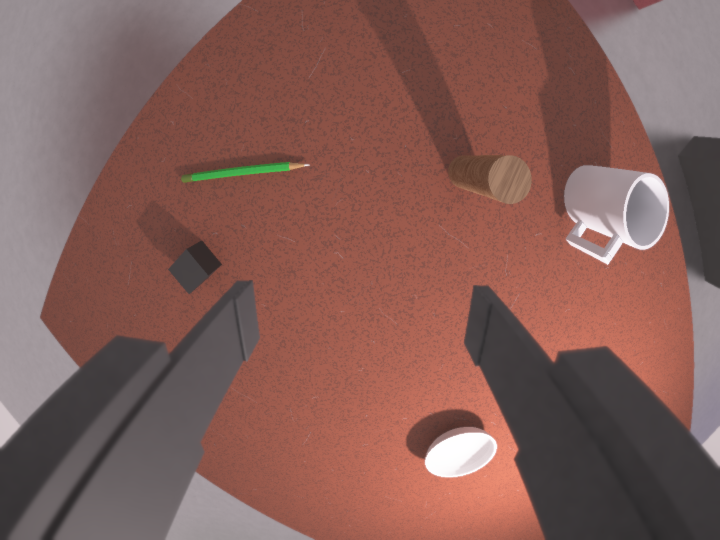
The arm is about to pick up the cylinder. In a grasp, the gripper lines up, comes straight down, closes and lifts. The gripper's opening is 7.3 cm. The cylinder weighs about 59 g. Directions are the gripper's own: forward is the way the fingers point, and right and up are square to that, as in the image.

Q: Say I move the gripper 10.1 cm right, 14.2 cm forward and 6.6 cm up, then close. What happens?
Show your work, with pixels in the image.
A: Open fingertips: (453, 142) and (539, 153)
Their height above the table: 8.2 cm
Way in: clear.
The fingers overlap it by 2.9 cm from their tips.
They only catch its edge, so the first finger pushes it aside.
Answer: A finger catches its edge, and pushes it aside.

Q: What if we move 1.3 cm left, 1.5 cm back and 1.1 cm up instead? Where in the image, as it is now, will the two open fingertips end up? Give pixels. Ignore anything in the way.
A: (198, 298) and (446, 305)

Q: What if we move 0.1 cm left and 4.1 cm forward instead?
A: (283, 270) and (441, 273)
